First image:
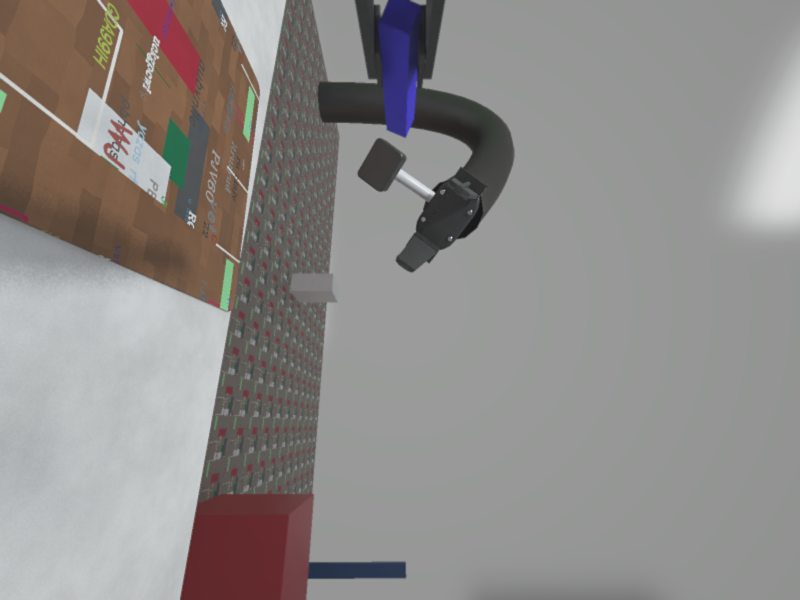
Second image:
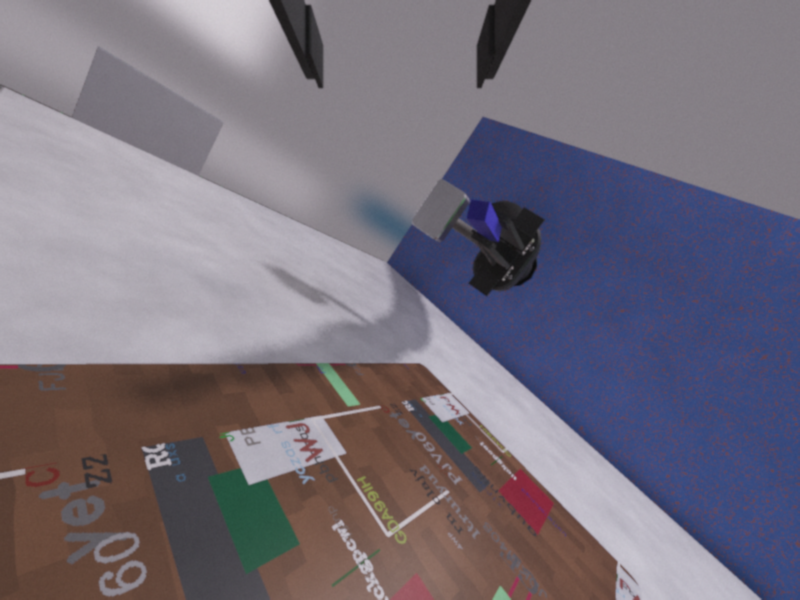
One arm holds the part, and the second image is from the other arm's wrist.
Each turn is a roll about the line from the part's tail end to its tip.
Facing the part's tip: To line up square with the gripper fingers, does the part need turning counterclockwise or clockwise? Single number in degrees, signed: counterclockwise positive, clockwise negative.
-23

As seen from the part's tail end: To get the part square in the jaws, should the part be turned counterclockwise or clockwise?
counterclockwise

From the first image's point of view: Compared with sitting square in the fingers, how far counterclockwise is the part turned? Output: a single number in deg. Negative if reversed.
-23
